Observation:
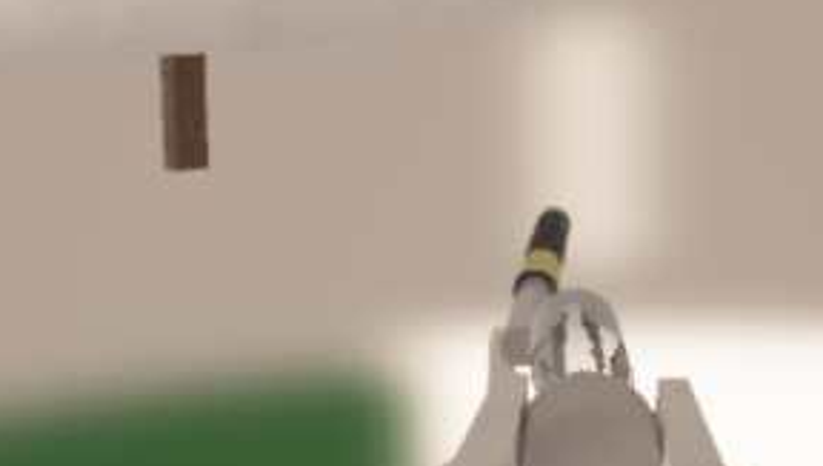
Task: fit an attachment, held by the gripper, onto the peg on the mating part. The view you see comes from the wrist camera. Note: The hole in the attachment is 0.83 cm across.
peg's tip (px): x=521, y=347
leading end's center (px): x=575, y=331
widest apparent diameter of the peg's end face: 42 px
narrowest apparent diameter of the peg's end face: 40 px
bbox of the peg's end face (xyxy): [500, 327, 541, 367]
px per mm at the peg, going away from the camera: 5.2
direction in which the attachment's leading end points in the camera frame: [-0.05, -0.30, 0.95]
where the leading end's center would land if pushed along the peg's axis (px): x=575, y=330

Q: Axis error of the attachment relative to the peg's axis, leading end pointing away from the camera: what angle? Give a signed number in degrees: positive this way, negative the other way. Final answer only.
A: 1.3

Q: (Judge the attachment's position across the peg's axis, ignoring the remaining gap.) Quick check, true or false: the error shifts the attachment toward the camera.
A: True

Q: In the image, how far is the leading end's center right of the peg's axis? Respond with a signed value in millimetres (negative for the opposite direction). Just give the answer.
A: 9.2

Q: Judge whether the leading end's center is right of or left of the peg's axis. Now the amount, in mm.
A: right, 9.2 mm

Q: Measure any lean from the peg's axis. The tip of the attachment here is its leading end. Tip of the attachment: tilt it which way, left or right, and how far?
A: 3.2° to the right

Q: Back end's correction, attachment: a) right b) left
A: b
